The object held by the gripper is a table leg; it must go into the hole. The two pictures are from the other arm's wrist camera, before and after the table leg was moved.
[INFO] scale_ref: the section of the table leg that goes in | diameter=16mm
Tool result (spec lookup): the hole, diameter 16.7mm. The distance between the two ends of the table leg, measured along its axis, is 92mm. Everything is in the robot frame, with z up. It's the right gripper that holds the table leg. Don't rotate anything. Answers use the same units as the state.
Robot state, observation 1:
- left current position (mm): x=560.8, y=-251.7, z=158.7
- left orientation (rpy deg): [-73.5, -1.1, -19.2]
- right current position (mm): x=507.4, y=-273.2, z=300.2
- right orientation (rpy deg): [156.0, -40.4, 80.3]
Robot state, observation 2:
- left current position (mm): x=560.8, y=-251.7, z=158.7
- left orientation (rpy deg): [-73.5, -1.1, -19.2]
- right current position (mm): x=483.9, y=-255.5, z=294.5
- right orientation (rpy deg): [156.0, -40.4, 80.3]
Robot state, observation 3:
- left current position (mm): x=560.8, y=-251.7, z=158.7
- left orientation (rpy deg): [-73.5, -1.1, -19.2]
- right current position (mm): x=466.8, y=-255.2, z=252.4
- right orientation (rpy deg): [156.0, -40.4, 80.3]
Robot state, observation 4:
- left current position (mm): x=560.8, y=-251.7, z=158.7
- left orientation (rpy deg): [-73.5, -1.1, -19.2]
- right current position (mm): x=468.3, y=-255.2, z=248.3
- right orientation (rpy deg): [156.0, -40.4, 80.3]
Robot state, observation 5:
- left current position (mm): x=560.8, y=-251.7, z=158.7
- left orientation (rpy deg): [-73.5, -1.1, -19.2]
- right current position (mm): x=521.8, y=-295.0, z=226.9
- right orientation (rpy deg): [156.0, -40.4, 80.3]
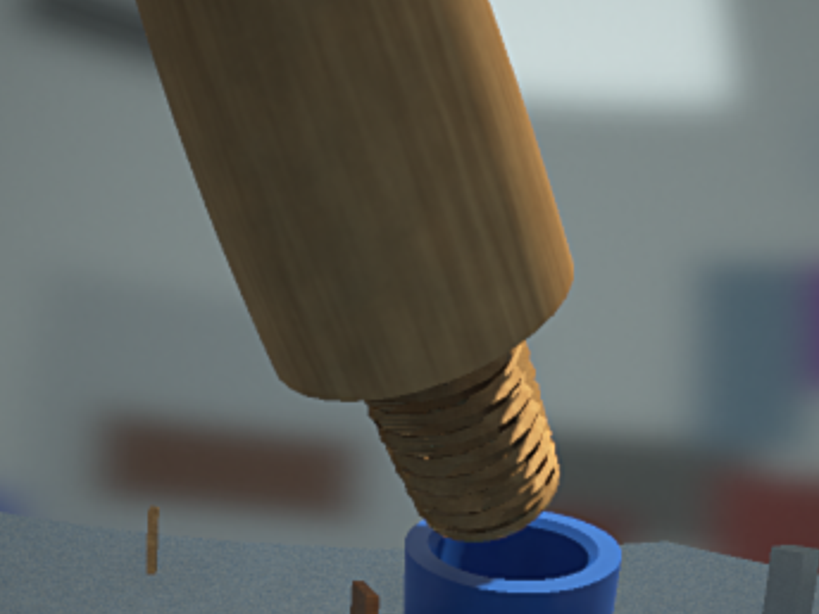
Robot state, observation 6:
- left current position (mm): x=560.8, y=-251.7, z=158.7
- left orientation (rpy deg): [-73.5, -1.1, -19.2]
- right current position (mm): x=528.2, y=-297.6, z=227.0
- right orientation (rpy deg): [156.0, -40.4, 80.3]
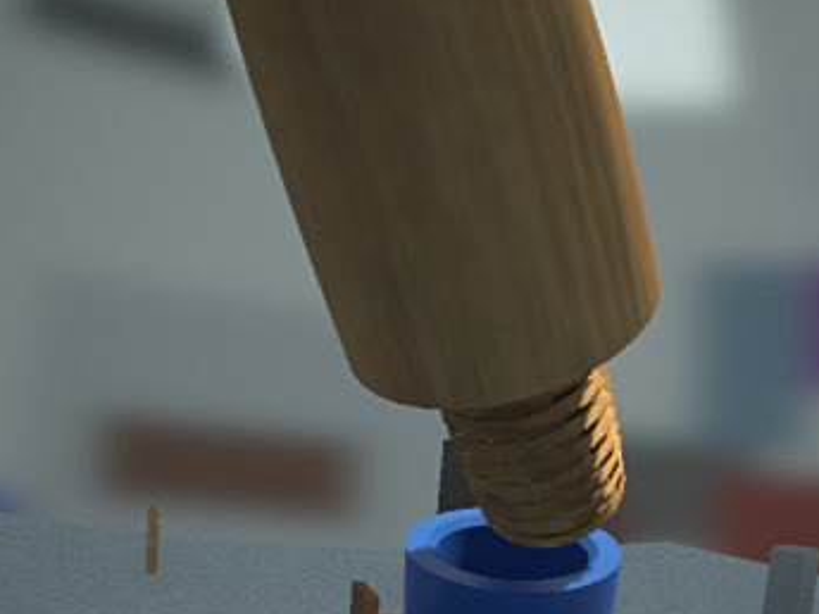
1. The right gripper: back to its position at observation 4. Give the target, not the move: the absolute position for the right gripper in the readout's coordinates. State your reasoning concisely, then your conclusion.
Now at x=528.2, y=-297.6, z=227.0
Move by x=-59.9, y=42.4, z=21.3
x: 528.2 - 59.9 = 468.3
y: -297.6 + 42.4 = -255.2
z: 227.0 + 21.3 = 248.3
=> x=468.3, y=-255.2, z=248.3
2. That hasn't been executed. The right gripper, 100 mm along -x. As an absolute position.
x=428.2, y=-297.6, z=227.0
